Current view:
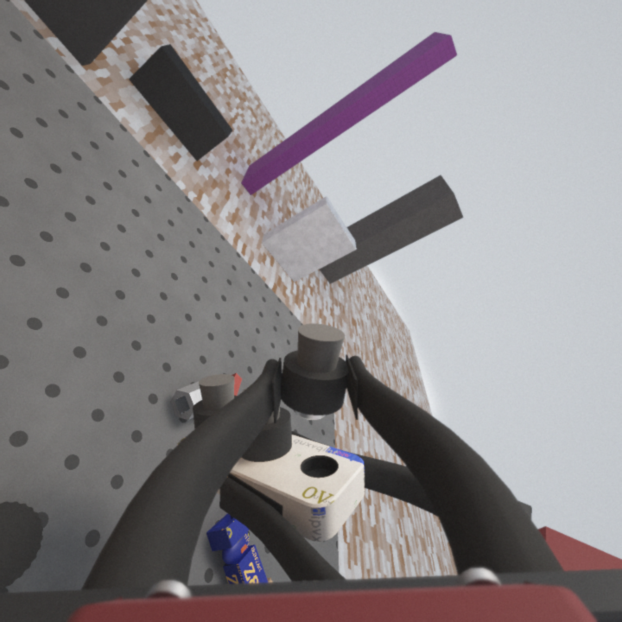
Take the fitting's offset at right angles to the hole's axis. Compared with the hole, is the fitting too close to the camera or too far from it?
Too close
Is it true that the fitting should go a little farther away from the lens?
Yes
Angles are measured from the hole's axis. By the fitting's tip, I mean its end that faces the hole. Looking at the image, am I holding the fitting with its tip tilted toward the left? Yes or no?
Yes
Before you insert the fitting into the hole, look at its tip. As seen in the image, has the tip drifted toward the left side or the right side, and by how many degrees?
The left side, 10 degrees
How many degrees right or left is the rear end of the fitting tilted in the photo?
10° right.
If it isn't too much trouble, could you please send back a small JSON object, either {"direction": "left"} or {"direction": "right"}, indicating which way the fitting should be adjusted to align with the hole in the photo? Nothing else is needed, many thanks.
{"direction": "right"}
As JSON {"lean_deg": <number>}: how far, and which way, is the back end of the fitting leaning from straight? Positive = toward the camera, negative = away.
{"lean_deg": 9}
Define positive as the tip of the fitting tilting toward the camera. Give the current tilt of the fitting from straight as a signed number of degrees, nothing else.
-9
